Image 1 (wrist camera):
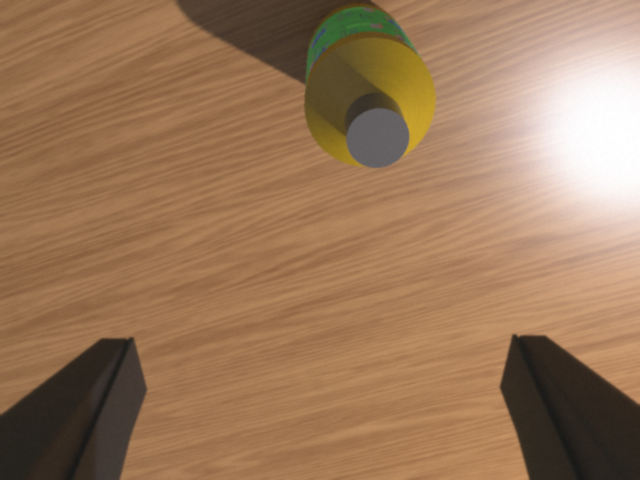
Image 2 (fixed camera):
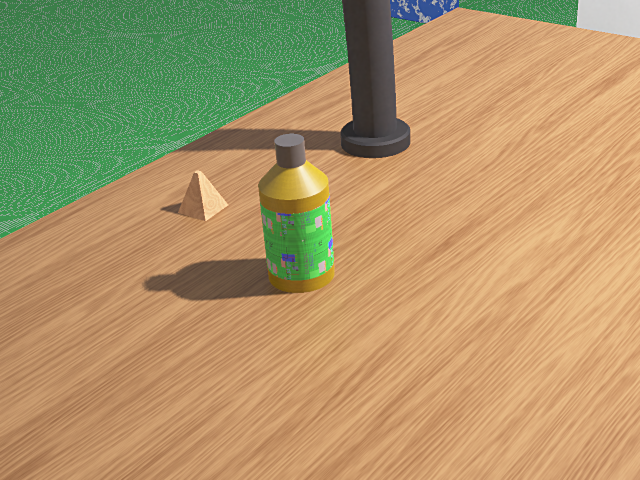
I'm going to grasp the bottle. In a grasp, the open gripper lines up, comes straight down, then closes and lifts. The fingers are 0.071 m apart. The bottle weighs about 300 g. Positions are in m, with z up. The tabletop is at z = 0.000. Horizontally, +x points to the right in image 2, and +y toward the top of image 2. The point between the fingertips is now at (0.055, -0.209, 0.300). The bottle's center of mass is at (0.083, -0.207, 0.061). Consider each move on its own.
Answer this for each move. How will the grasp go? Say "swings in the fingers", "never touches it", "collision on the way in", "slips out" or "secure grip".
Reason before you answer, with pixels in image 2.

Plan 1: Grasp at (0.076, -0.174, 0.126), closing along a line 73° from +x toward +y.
Open fingertips: (273, 165) and (296, 133)
Their height above the table: 0.126 m
Way in: a finger hits the bottle at (278, 142).
Answer: collision on the way in

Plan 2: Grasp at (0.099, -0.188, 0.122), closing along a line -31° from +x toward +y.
Open fingertips: (278, 151) and (340, 164)
Their height above the table: 0.122 m
Way in: clear.
The fingers overlap it by 0.001 m from their tips.
They meet a corner or a slope.
That's too steep for friction to hold.
Answer: slips out

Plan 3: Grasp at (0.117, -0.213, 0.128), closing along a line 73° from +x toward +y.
Open fingertips: (316, 180) and (337, 146)
Their height above the table: 0.128 m
Way in: clear.
Between the pads: nothing. They close 0.013 m to the side of it.
Answer: never touches it

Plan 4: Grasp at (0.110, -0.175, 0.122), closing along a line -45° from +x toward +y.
Open fingertips: (295, 141) and (346, 161)
Their height above the table: 0.122 m
Way in: clear.
Between the pads: nothing. They close 0.016 m to the side of it.
Answer: never touches it

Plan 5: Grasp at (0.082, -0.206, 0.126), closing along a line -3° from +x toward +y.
Open fingertips: (252, 164) and (327, 161)
Their height above the table: 0.126 m
Way in: clear.
The fingers overlap it by 0.025 m from their tips.
Width at the pads: 0.028 m
Once gripped, the pads press on it head-on.
Weight: about 300 g
Center of mass: (296, 222), 0.001 m horizontally from the middle of where it's gripped
The pads can hold that.
Answer: secure grip
